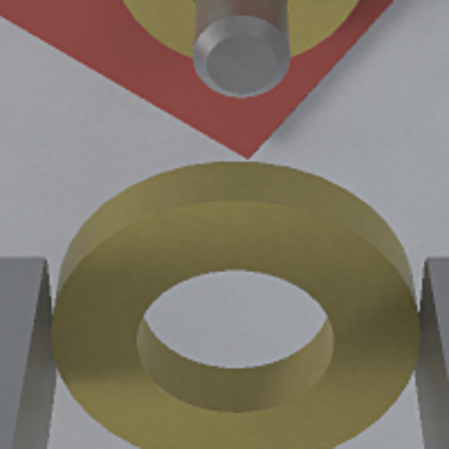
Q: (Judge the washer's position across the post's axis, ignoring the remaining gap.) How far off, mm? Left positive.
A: 0.7 mm
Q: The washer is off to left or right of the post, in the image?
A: Left
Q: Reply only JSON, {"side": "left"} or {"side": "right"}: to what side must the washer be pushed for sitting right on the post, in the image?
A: {"side": "right"}
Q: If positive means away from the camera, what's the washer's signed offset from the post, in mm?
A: +1.8 mm
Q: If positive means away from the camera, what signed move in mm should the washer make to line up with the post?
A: -1.8 mm
